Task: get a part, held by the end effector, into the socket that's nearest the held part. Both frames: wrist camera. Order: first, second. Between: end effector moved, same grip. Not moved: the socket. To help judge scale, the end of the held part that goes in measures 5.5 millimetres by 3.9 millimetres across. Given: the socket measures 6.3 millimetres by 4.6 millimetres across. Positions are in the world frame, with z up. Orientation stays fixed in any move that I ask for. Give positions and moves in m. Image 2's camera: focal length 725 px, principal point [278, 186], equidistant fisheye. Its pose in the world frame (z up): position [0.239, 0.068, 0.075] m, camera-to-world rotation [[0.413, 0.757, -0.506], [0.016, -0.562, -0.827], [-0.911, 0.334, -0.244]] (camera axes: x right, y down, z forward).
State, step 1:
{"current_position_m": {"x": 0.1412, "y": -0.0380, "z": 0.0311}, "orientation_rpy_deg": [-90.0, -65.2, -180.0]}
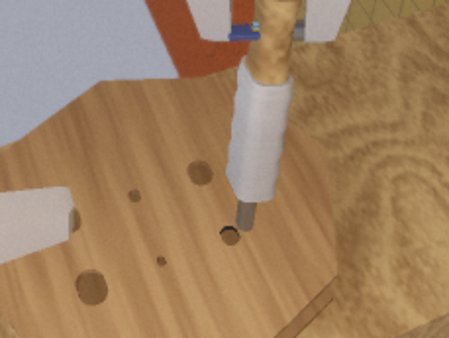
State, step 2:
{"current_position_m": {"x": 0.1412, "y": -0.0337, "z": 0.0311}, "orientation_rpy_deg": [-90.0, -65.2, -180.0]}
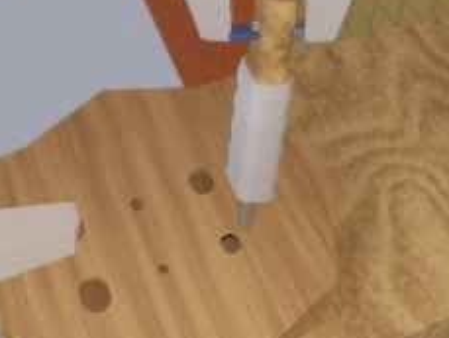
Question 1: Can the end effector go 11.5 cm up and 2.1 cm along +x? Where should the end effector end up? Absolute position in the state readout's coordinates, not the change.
{"x": 0.1622, "y": -0.0337, "z": 0.1461}
